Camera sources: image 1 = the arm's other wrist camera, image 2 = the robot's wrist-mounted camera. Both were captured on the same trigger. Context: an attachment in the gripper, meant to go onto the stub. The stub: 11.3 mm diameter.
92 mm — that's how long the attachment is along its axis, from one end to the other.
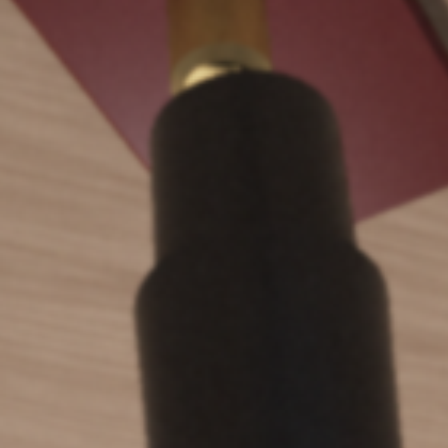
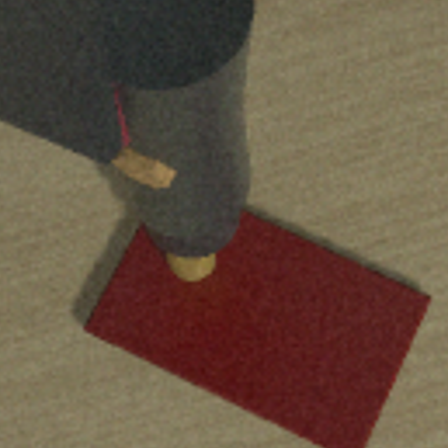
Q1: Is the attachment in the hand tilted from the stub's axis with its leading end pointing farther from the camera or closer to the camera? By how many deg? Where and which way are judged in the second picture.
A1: 0°
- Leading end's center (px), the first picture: [244, 139]
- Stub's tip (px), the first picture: [223, 91]
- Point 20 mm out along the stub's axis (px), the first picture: [233, 222]
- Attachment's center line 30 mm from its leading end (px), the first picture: [265, 359]
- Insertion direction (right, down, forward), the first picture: [0.00, -0.71, 0.70]
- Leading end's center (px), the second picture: [192, 212]
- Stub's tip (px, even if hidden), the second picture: [185, 225]
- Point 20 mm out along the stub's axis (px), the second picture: [179, 195]
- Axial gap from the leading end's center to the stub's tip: 7.2 mm
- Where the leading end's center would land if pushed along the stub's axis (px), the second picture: [194, 222]
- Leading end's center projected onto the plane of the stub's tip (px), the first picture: [240, 94]
